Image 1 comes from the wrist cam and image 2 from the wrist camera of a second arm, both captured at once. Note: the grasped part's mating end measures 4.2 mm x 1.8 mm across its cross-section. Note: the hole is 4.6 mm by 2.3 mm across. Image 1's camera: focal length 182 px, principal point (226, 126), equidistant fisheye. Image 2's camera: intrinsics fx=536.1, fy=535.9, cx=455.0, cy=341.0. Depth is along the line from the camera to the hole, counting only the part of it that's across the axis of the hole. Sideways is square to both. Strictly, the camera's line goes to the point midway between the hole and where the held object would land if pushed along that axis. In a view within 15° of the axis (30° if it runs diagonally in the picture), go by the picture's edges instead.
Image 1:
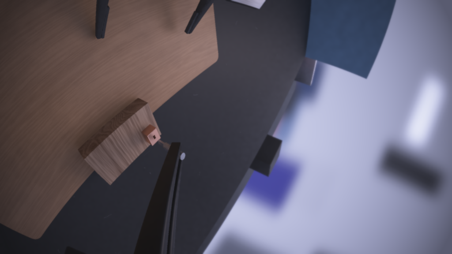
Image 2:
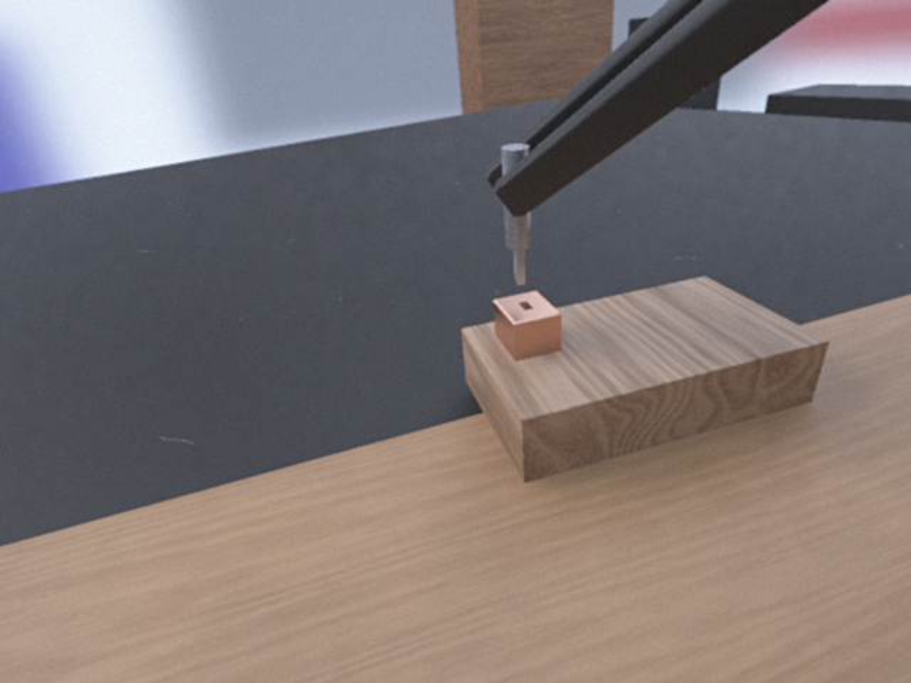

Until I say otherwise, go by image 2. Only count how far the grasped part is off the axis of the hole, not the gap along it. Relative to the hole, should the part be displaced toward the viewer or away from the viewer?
Toward the viewer

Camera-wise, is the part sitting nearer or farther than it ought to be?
farther

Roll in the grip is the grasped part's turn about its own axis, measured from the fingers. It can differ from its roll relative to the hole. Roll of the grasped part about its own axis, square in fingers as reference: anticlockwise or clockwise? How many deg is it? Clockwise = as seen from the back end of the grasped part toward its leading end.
Unclear from this view: probably between 31.0° clockwise and 8.0° anticlockwise. I'd look again from closer, or from another side.

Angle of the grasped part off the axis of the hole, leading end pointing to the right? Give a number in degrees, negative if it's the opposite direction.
0.0

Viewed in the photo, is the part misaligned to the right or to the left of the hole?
Left

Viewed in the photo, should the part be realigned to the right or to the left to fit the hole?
Right

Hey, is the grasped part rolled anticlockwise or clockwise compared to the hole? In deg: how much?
Can't tell exactly from this view: somewhere between 19.0° clockwise and 20.0° anticlockwise. I'd look again from closer, or from another side.

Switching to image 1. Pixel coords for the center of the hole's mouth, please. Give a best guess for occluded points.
(154, 137)

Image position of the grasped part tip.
(158, 141)

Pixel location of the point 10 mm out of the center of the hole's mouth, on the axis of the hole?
(161, 141)

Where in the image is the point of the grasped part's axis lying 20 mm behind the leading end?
(173, 150)

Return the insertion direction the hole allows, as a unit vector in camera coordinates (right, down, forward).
[-0.84, -0.36, 0.40]

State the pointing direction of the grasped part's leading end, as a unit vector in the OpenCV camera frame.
[-0.84, -0.36, 0.40]

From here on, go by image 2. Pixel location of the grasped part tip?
(519, 281)

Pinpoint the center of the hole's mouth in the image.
(526, 305)

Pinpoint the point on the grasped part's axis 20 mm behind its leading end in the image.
(517, 198)

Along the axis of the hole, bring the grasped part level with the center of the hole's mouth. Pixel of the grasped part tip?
(520, 300)

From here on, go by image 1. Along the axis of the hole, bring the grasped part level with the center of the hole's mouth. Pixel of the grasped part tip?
(155, 139)
